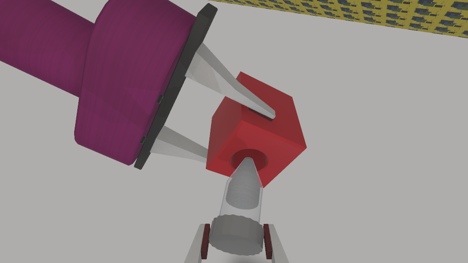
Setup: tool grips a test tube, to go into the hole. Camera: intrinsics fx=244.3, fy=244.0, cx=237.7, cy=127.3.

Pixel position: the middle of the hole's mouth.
(248, 162)
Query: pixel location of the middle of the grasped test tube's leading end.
(248, 159)
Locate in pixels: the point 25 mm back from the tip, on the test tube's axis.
(243, 194)
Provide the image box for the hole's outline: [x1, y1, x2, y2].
[230, 149, 267, 173]
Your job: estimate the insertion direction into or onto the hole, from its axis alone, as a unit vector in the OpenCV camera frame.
[0.00, -0.67, 0.74]
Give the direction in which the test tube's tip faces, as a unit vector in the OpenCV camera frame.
[0.16, -0.71, 0.69]
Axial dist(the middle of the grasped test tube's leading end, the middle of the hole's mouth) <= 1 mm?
yes
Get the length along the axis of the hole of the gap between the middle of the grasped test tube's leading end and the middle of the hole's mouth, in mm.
1
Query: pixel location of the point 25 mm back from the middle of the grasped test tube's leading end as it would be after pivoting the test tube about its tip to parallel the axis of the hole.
(250, 193)
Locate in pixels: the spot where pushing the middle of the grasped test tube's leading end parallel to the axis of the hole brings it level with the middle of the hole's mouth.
(248, 158)
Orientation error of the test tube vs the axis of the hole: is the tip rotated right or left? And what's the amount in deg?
9° right
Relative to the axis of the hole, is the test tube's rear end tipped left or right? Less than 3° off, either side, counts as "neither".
left
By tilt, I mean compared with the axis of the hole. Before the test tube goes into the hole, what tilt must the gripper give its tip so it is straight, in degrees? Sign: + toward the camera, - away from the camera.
-3°
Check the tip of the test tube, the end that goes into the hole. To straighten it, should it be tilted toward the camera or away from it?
Away from it
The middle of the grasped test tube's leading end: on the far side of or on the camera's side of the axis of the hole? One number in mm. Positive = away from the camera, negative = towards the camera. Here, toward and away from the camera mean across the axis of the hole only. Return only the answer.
-3
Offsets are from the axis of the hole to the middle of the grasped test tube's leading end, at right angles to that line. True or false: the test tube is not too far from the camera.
True
